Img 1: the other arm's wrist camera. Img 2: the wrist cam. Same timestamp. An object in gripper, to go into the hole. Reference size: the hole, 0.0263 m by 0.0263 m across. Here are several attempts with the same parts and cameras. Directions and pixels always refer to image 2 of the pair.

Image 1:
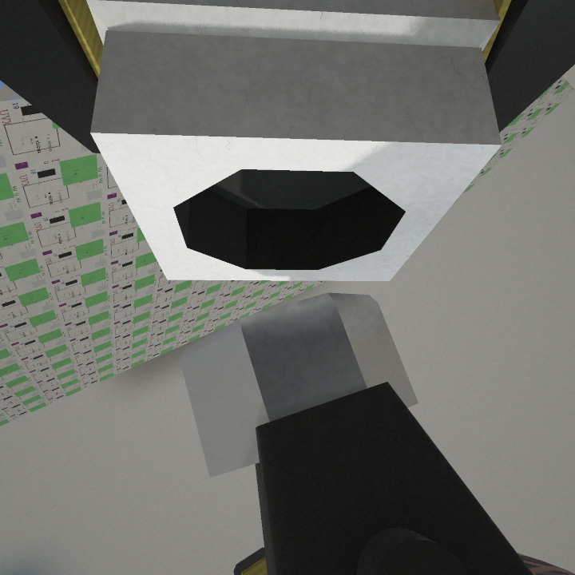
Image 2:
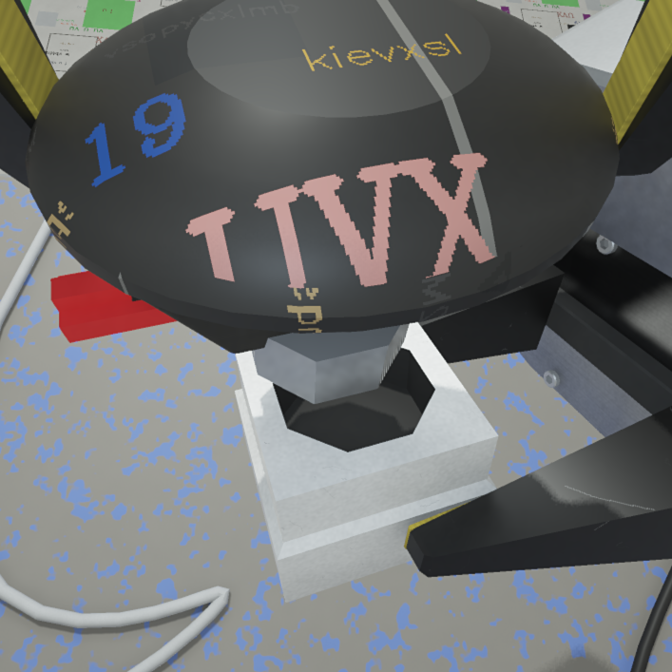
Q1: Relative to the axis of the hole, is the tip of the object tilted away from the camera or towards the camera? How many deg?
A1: away, 17 degrees
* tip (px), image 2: (324, 336)
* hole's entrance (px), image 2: (352, 386)

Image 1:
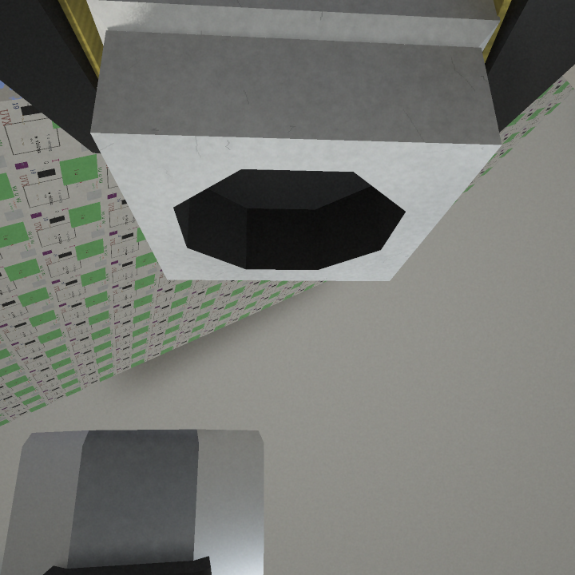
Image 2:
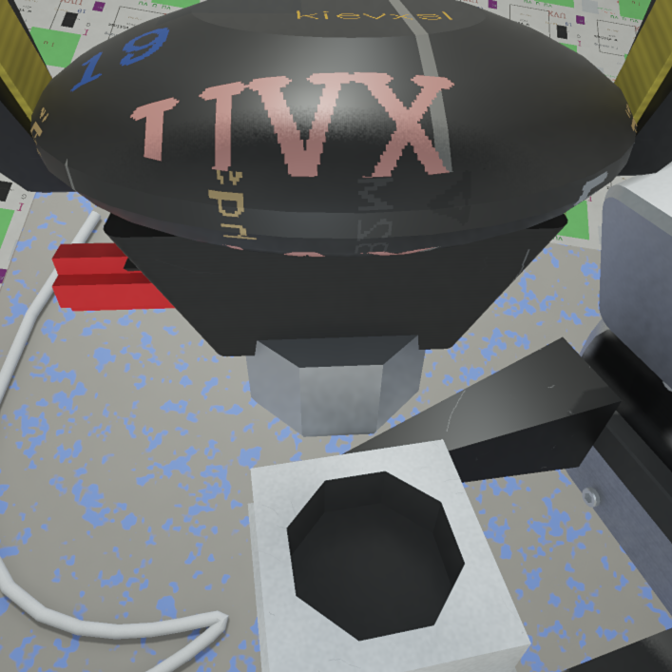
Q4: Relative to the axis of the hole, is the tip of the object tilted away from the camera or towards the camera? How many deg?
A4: 0 degrees
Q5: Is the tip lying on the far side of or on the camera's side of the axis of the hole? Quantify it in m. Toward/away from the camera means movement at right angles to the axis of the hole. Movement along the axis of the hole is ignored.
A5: far side, 0.0136 m
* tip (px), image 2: (333, 375)
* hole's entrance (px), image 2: (373, 545)

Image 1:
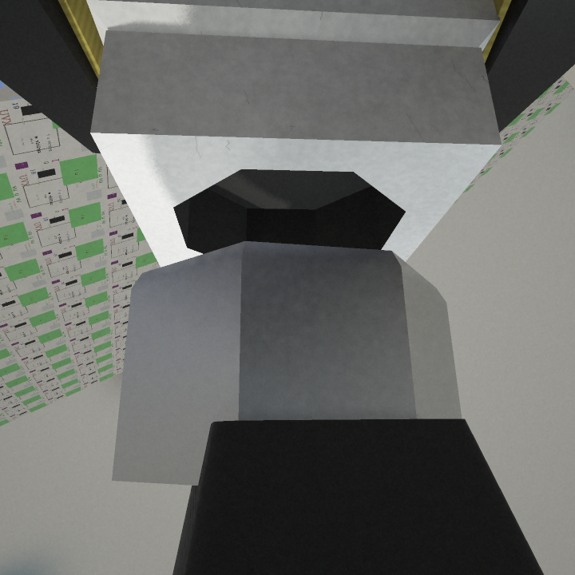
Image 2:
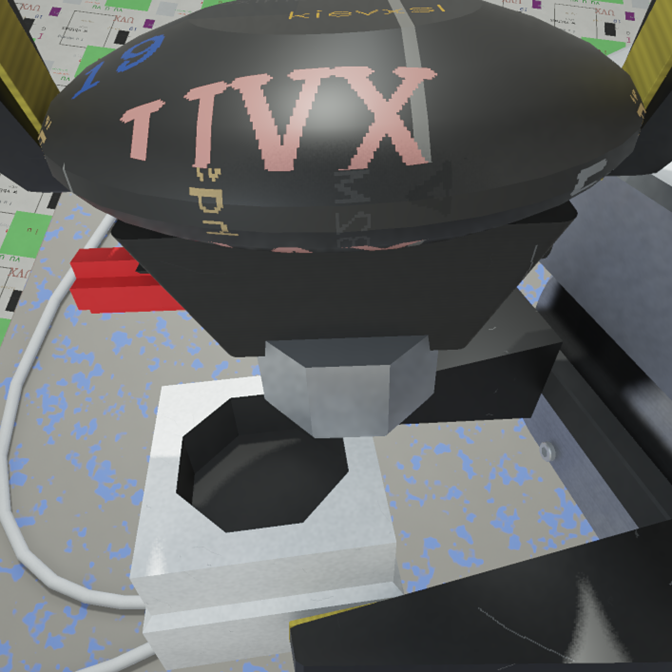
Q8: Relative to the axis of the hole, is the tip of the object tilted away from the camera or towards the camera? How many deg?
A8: 0 degrees
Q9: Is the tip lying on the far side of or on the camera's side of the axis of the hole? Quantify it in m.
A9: far side, 0.0015 m
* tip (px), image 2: (348, 377)
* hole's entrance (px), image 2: (262, 453)

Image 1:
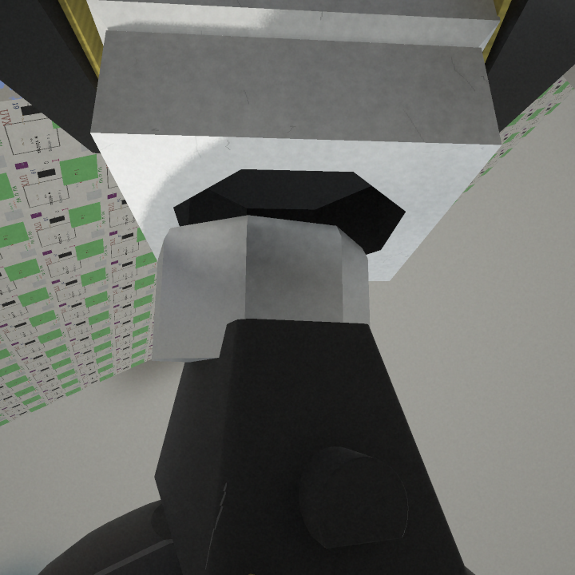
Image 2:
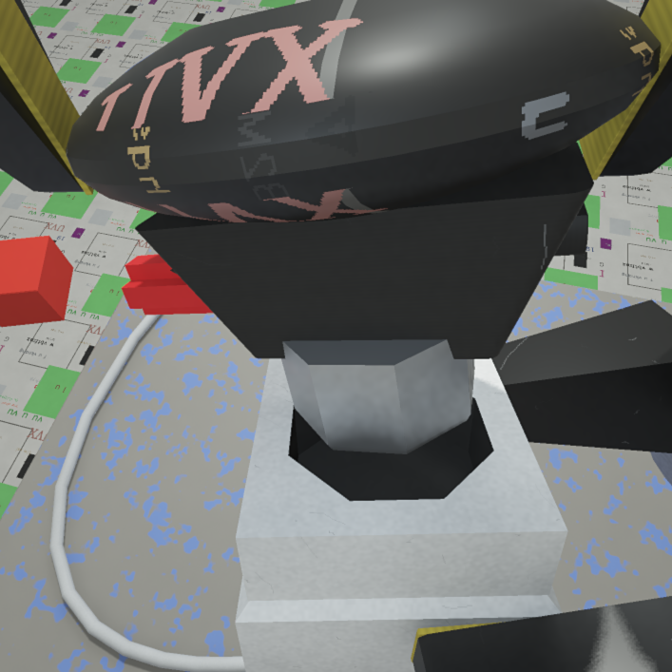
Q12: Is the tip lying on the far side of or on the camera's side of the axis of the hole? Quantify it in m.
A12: far side, 0.0033 m
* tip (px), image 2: (386, 395)
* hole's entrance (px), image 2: (387, 425)

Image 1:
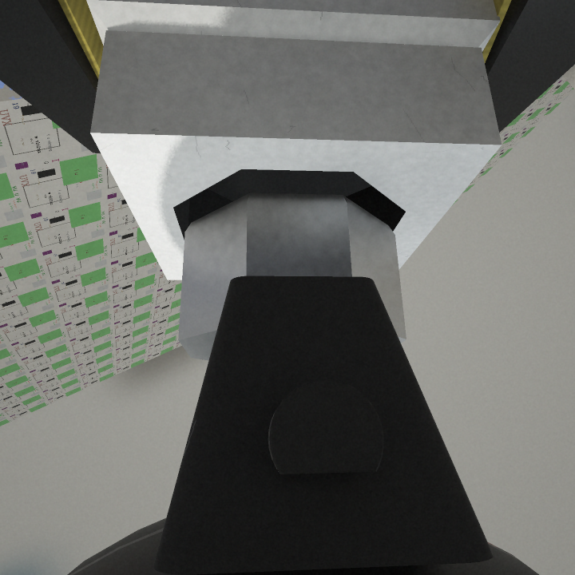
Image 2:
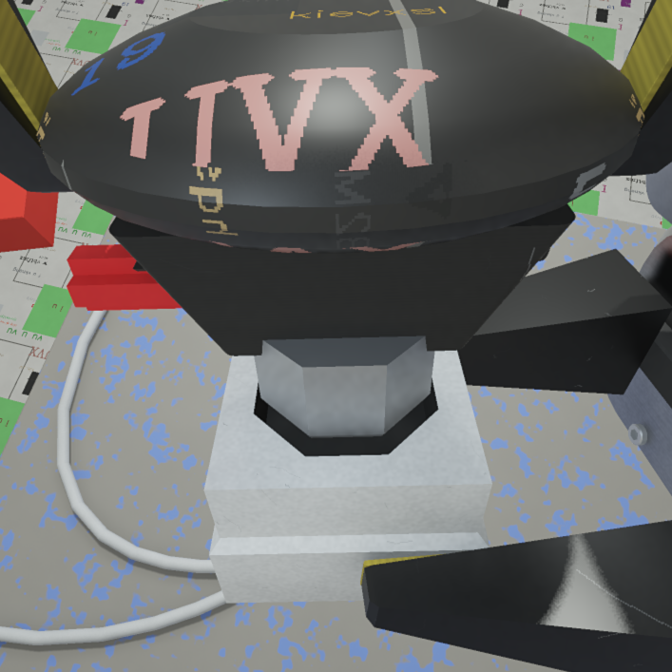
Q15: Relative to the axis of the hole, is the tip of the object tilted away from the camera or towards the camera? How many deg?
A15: 0 degrees
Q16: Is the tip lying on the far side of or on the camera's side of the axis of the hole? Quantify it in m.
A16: 0.0000 m
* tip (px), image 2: (344, 377)
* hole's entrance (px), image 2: (345, 384)

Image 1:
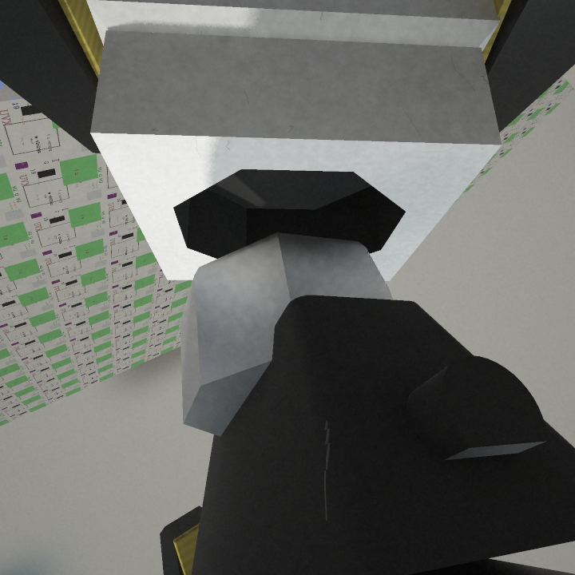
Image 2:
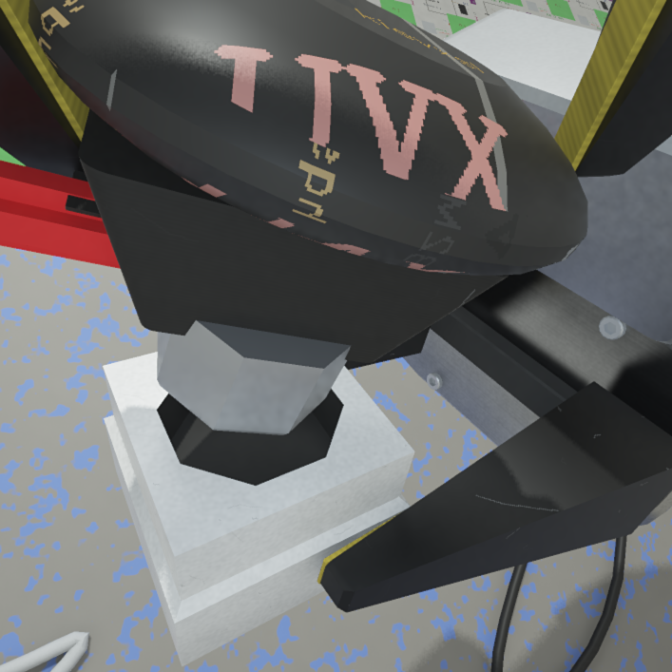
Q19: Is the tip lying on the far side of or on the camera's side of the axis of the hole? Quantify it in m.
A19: camera's side, 0.0003 m
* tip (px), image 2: (240, 370)
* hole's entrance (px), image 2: (253, 407)
